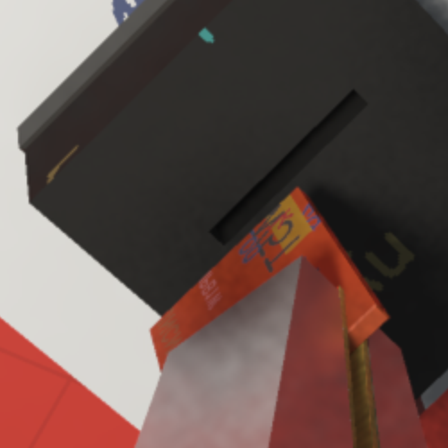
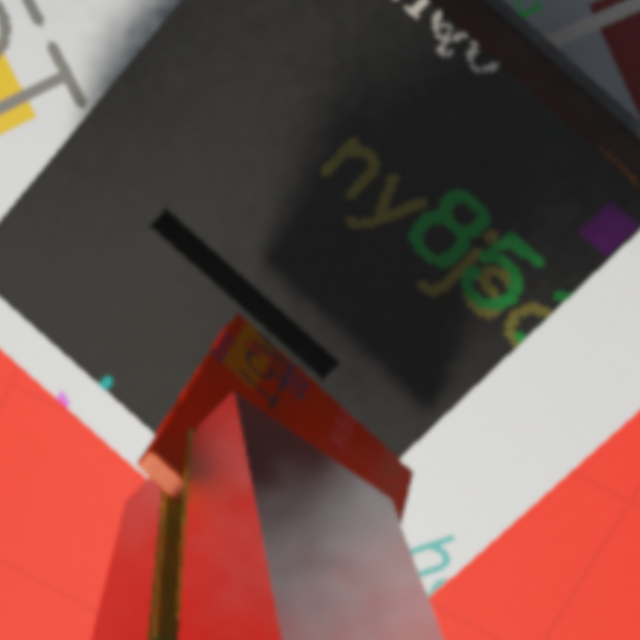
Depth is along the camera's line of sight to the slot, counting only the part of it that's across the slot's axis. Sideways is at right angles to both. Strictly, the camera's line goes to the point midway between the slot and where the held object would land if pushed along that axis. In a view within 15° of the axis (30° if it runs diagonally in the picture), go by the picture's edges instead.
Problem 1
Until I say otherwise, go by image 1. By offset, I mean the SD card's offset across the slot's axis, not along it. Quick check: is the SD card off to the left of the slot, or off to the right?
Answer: It's off to the left.

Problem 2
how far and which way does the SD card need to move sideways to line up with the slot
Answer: 11.6 mm right

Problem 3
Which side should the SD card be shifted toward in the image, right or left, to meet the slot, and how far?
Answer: Right, 11.6 mm

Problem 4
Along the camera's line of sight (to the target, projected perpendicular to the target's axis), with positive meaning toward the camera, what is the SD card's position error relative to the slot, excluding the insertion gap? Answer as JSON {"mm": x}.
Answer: {"mm": -3.7}
